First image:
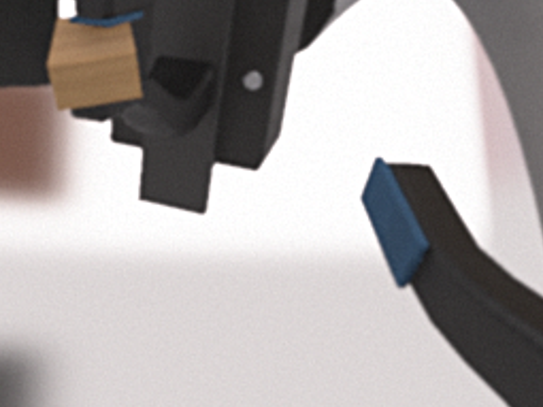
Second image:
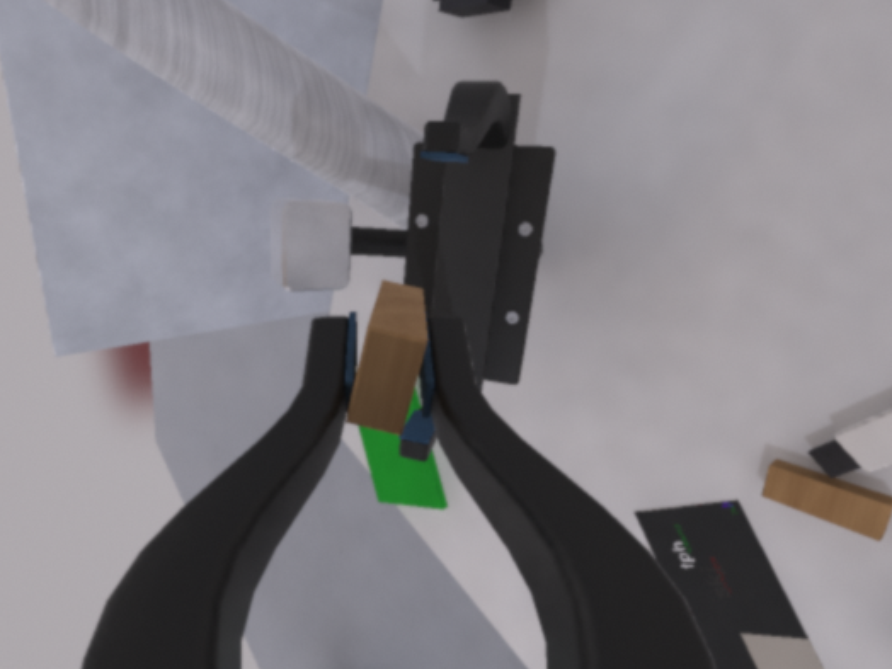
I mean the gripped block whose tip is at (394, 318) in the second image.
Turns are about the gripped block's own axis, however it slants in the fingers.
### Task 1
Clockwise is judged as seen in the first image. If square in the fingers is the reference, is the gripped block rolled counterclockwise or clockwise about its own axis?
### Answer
Counterclockwise
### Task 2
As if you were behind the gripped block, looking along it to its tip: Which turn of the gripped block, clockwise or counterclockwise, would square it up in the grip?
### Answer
Counterclockwise
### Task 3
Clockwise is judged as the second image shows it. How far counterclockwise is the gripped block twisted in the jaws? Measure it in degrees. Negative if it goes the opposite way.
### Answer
-12.7
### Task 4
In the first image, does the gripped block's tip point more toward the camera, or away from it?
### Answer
Toward
